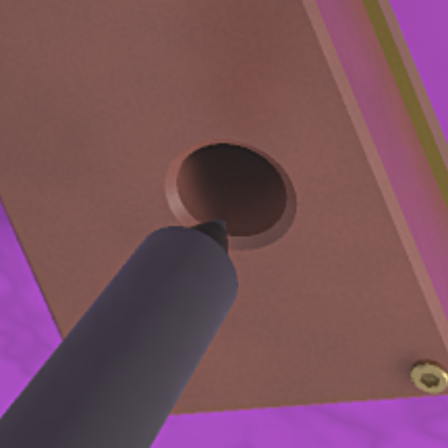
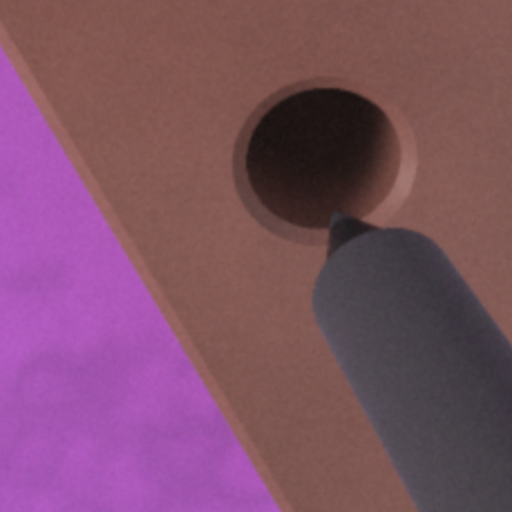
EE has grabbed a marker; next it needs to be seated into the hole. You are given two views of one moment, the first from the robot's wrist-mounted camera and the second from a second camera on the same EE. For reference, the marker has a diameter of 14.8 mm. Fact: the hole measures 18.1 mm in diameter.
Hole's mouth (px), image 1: (229, 195)
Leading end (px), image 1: (221, 222)
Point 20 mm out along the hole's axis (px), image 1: (213, 258)
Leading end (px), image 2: (337, 217)
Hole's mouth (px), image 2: (326, 162)
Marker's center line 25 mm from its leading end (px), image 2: (395, 310)
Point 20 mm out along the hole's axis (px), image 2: (345, 206)
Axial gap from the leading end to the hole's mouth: 14.1 mm
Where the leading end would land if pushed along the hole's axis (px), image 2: (324, 186)
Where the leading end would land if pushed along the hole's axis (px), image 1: (232, 180)
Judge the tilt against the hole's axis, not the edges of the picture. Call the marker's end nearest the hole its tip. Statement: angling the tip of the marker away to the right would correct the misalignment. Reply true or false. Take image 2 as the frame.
true
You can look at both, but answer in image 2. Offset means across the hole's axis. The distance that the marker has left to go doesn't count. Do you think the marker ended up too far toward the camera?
No
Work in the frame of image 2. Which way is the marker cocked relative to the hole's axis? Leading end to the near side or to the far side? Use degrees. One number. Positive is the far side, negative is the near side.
-9.4
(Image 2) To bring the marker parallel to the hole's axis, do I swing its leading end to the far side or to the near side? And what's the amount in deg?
9.4 degrees to the far side
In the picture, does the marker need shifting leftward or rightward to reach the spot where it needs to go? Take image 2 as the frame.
It needs shifting rightward.
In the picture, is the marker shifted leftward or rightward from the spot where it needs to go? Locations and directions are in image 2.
It's shifted leftward.
